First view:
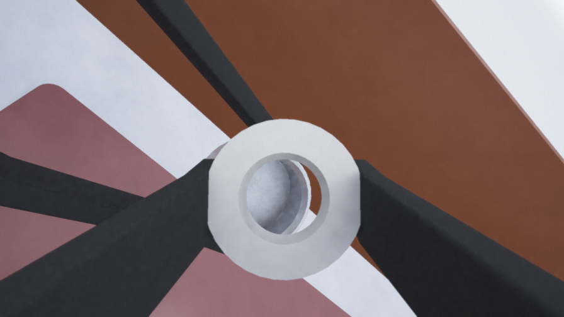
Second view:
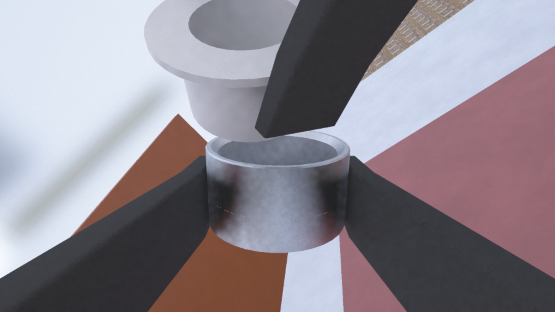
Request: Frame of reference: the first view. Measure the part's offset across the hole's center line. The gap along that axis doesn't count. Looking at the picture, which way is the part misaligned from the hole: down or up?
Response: Up

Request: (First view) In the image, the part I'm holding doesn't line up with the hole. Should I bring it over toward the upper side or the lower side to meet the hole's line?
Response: lower

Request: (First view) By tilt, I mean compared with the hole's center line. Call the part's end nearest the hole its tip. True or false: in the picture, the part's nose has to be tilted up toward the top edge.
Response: True

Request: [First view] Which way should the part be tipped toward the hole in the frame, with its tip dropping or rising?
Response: rising

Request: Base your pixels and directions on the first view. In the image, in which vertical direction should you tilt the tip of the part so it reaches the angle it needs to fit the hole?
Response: Up

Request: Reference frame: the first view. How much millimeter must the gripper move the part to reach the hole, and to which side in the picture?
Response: 3 mm to the left

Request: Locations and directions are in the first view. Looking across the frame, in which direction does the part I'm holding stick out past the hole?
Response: To the right.

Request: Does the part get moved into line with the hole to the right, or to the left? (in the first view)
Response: left

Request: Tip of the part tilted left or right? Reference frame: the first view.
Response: Right
